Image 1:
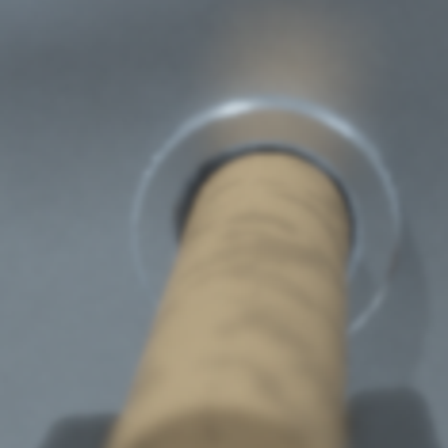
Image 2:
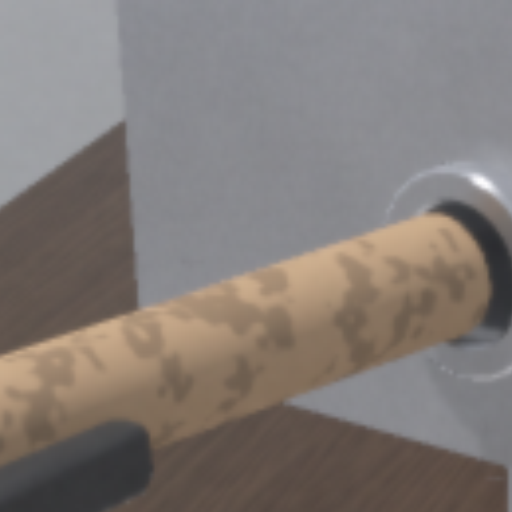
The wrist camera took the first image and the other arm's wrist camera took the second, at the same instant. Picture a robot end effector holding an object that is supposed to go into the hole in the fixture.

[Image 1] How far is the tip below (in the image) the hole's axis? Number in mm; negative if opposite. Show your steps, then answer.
Tip at (269, 231), hole at (266, 233)
Gap along the axis ≈ 2.4 mm
Pushed straight in, it lands at (270, 224)
Its miss has a component of 9.6 px up in the image
Scale that way ≈ 13.64 px/mm
Offset = 9.6 / 13.64 = 0.7 mm
Answer: -0.7
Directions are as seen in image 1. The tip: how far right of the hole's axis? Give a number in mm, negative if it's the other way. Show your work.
Tip at (269, 231), hole at (266, 233)
Gap along the axis ≈ 2.4 mm
Pushed straight in, it lands at (270, 224)
Its miss has a component of 4.3 px right
Scale that way ≈ 14.11 px/mm
Offset = 4.3 / 14.11 = 0.3 mm
Answer: 0.3
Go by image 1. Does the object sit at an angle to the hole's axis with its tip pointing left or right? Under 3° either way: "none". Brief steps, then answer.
Tip at (269, 231)
30 mm back along its center line: (249, 344)
If it were straight, that would be at (250, 344)
The difference has a component of 0.4 px left
At about 17.63 px/mm, that's 0.4 / 17.63 = 0.0 mm
Its rear end leans asin(0.0 / 30) = 0° that way
Answer: none
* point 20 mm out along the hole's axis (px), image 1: (254, 302)
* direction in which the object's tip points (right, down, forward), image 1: [-0.07, -0.13, 0.99]
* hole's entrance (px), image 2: (458, 275)
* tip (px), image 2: (442, 275)
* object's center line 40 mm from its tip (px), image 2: (93, 398)
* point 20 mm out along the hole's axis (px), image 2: (293, 333)
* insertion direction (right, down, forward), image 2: [0.80, -0.26, 0.55]
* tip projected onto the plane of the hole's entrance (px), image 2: (461, 268)
